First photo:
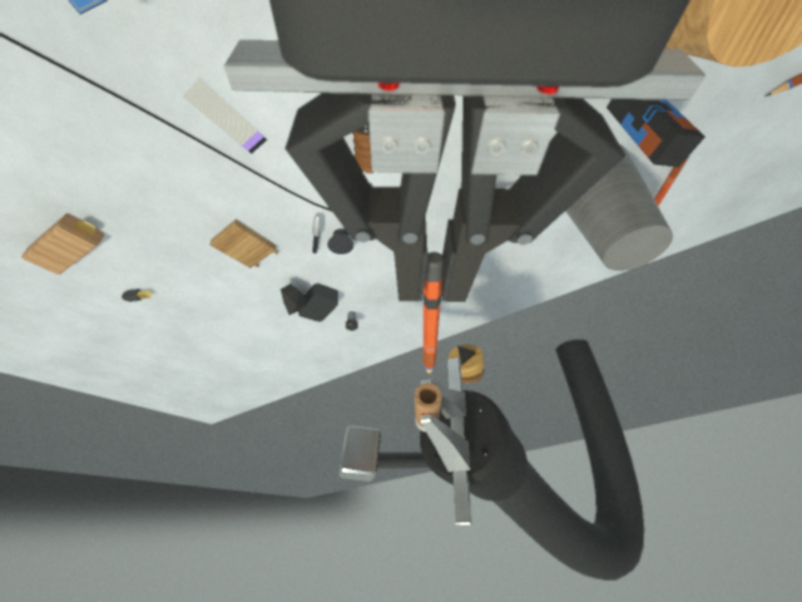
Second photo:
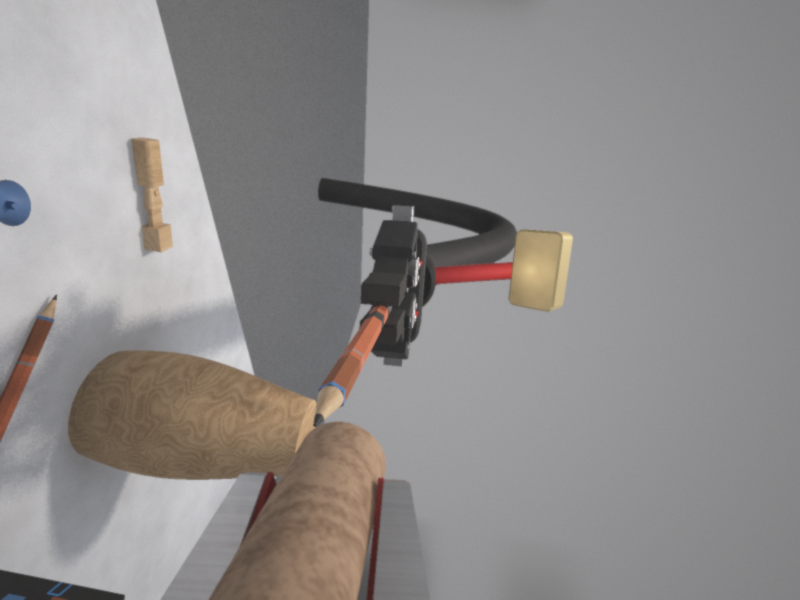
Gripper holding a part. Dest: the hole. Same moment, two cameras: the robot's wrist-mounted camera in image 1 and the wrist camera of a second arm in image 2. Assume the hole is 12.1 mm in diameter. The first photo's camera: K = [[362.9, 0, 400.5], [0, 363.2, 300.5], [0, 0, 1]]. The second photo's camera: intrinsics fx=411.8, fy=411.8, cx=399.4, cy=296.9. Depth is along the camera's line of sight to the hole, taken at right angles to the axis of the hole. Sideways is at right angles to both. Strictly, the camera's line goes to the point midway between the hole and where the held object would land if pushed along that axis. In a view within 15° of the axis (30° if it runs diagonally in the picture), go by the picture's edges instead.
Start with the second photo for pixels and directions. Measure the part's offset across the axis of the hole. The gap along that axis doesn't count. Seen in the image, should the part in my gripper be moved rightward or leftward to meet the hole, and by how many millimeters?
Rightward, 8.9 mm

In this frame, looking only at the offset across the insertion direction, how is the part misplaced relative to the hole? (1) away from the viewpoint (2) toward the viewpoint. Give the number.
1

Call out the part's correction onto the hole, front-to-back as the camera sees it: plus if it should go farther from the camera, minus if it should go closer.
-4.5 mm
